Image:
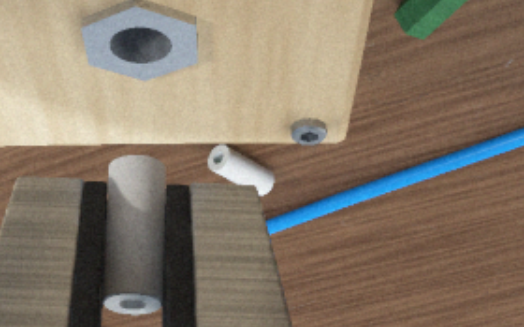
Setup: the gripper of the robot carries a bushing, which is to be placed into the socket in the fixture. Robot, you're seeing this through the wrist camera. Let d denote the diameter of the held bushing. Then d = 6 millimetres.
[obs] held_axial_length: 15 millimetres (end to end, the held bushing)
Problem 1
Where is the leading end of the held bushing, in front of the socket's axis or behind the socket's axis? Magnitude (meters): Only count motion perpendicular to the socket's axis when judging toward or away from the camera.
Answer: 0.000 m
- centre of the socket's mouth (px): (140, 45)
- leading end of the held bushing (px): (137, 168)
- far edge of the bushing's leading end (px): (136, 182)
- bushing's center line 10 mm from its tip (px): (134, 256)
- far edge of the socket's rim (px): (140, 63)
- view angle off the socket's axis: 54°
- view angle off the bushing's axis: 61°
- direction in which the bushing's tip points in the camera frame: [0.05, -0.92, 0.38]
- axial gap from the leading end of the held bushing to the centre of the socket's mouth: 0.016 m
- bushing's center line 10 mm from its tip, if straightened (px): (134, 256)
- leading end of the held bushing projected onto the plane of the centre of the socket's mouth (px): (140, 46)
